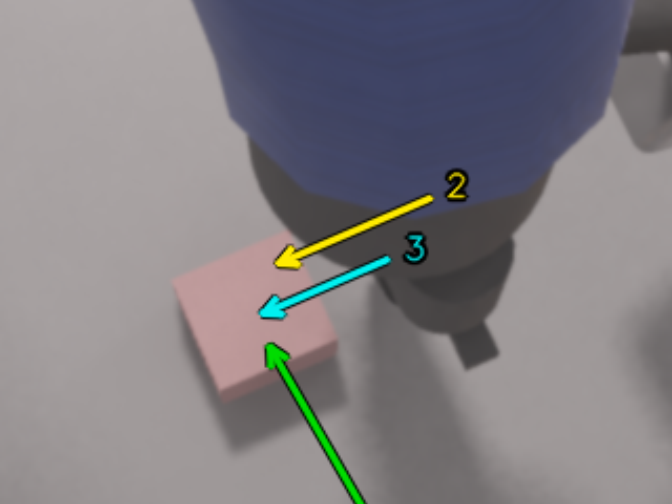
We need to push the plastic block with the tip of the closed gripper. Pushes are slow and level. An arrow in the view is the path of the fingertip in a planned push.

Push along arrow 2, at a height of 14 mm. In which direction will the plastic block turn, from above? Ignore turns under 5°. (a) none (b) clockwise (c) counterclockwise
c
